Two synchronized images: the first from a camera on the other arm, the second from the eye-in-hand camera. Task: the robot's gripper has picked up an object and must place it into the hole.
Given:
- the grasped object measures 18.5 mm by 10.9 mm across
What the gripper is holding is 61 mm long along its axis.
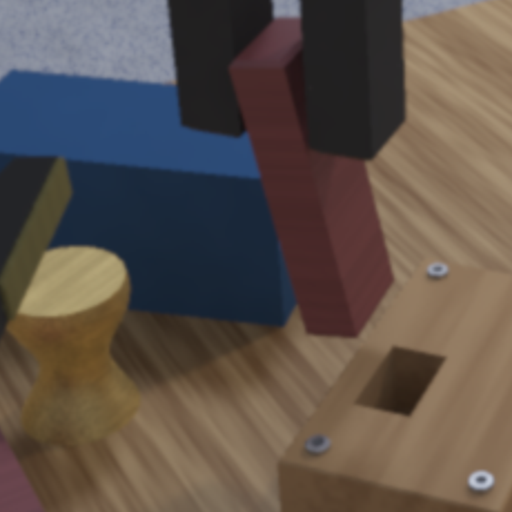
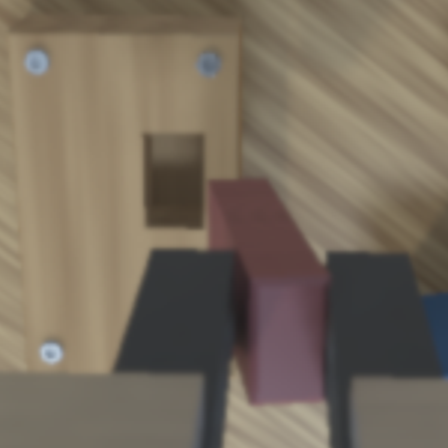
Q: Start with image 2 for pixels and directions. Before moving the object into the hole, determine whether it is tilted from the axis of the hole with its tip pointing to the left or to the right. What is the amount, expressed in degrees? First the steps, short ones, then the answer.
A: Tip at [236, 226]
50 mm back along its center line: [278, 317]
If it were straight, that would be at [222, 341]
The difference has a component of 49.7 px to the right
At about 6.92 px/mm, that's 49.7 / 6.92 = 7.2 mm
Its rear end leans asin(7.2 / 50) = 8° that way, so its tip points to the left
Answer: left, 8°
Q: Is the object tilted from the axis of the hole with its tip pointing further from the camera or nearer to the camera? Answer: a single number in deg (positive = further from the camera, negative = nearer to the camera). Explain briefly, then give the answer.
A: Tip at [236, 226]
50 mm back along its center line: [278, 317]
If it were straight, that would be at [222, 341]
The difference has a component of 32.6 px nearer to the camera
At about 6.35 px/mm, that's 32.6 / 6.35 = 5.1 mm
Its rear end leans asin(5.1 / 50) = 6° that way, so its tip points further from the camera
Answer: +6
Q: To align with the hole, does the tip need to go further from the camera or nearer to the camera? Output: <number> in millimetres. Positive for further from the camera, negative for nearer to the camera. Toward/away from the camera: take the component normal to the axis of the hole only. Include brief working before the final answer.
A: Image 2: tip at [236, 226], hole at [174, 181]
Image 1: tip at [352, 310], hole at [401, 380]
Let g be the gap along the axis, d the offset away from image 2's camera, and s the offset to the right in image 2
s ≈ 13.1 mm
In image 2 it looks 4.6 mm out along the axis: 0.31 g + 0.95 d - 0.09 s = 4.6
In image 1 it looks 13.9 mm out along the axis: 0.79 g + 0.5 d + 0.36 s = 13.9
Solving: g = 9.8 mm, d = 2.9 mm
Answer: -2.9
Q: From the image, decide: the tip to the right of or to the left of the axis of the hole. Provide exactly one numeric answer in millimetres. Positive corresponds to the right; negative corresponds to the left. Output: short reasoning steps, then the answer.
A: Tip at [236, 226], hole at [174, 181]
Gap along the axis ≈ 9.9 mm
Pushed straight in, it lands at [238, 208]
Its miss has a component of 68.5 px to the right
Scale that way ≈ 5.24 px/mm
Offset = 68.5 / 5.24 = 13.1 mm
Answer: +13.1
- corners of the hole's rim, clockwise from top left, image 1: [393, 345], [447, 357], [410, 417], [352, 404]
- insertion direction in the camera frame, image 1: [-0.02, 0.90, 0.43]
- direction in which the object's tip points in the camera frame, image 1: [0.15, 0.88, 0.45]
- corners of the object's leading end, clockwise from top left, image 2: [211, 183], [260, 181], [260, 268], [212, 270]
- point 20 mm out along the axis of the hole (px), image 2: [163, 215]
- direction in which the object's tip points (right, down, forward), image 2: [-0.15, -0.25, 0.96]
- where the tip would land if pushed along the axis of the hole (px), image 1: [354, 351]
